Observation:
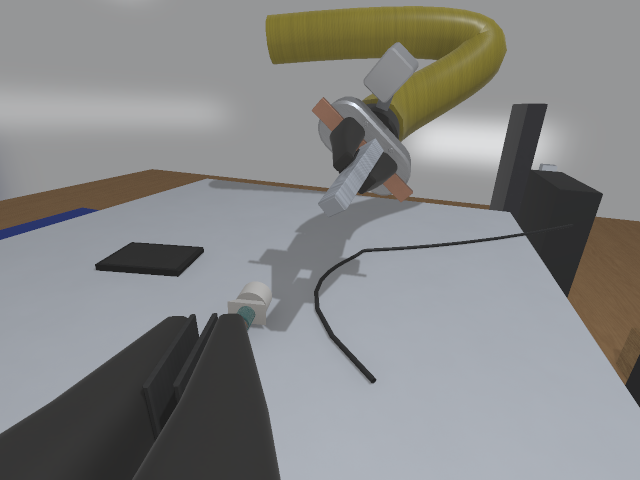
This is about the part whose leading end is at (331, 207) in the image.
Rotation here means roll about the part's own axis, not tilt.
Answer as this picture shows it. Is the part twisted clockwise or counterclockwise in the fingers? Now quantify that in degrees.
11° clockwise
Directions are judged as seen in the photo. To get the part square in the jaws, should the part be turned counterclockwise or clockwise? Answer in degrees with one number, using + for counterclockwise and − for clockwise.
11
